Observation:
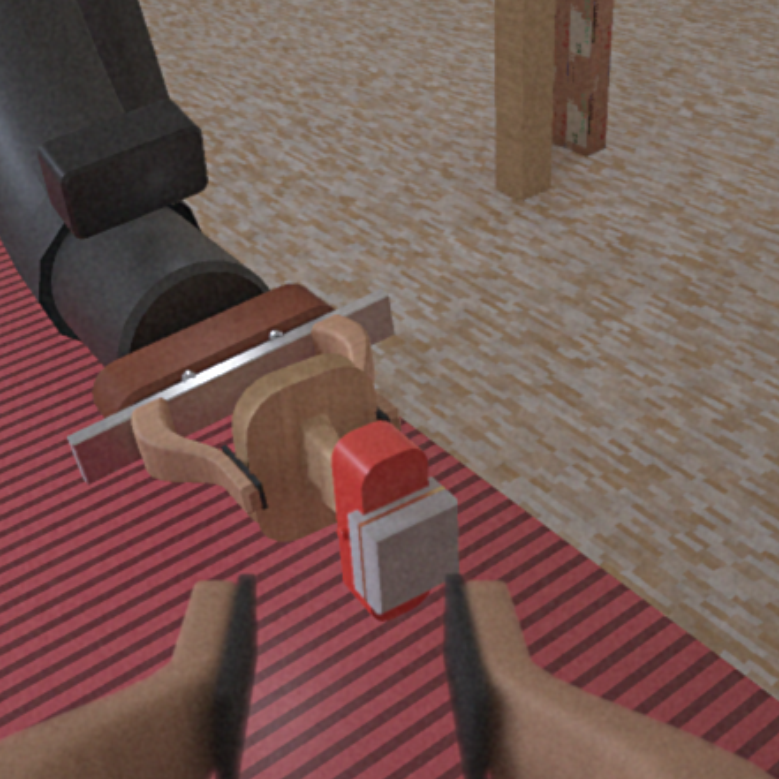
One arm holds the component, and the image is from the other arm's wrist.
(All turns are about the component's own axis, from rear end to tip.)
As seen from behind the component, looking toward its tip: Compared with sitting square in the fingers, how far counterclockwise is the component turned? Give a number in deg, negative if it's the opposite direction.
5.4

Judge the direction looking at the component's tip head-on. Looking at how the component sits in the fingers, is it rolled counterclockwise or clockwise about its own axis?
clockwise

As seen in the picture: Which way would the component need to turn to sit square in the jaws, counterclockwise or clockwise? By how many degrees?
counterclockwise, 5.4°
